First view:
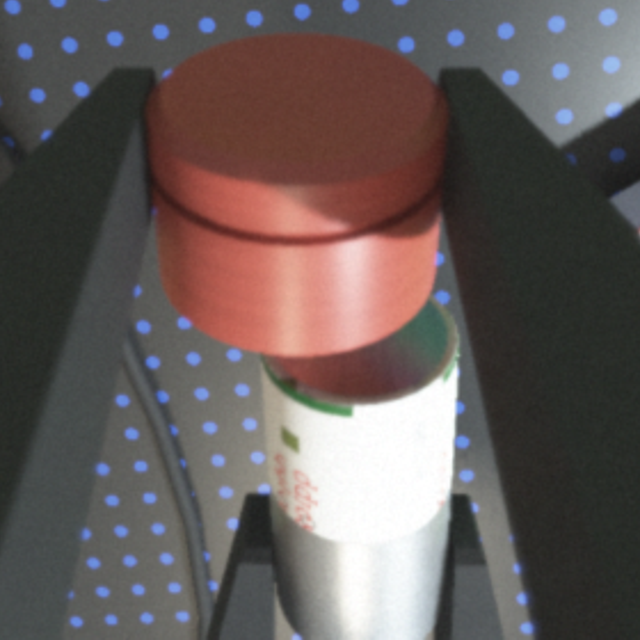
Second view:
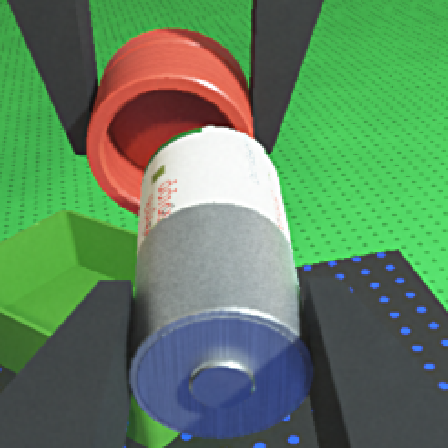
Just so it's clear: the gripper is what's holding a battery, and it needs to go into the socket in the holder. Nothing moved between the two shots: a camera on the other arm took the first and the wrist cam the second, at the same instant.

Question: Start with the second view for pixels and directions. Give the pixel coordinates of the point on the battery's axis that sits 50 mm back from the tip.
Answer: (221, 380)
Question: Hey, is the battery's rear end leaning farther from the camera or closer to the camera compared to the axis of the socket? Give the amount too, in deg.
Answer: Closer, 1 degree
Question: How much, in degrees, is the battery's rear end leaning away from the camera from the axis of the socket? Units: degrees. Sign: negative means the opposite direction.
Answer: -1
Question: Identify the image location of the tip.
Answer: (209, 188)
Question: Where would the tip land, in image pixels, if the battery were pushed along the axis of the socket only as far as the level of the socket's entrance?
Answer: (209, 156)
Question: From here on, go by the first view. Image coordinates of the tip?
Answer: (358, 330)
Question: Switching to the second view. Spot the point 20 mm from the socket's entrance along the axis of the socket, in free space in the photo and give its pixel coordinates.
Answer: (166, 212)
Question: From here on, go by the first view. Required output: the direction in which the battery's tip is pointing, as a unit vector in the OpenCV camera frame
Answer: [-0.03, -0.89, -0.45]
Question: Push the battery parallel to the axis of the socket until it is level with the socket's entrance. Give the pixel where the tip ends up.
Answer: (360, 258)
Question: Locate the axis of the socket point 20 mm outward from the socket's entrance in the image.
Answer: (297, 378)
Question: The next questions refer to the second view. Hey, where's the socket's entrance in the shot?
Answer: (170, 154)
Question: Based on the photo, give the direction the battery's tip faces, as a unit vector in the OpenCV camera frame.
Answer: [-0.03, -0.64, 0.76]
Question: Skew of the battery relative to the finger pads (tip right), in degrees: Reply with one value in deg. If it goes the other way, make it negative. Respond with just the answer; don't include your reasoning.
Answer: -2
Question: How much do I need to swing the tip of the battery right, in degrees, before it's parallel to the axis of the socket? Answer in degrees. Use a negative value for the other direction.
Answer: 2
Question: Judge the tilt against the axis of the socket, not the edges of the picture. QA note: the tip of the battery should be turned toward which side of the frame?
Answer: Right
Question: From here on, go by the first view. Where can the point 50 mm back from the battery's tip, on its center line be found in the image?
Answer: (359, 581)
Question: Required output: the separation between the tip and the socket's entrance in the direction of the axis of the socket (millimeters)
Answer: 11.9 mm
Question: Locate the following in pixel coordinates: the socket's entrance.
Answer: (297, 259)
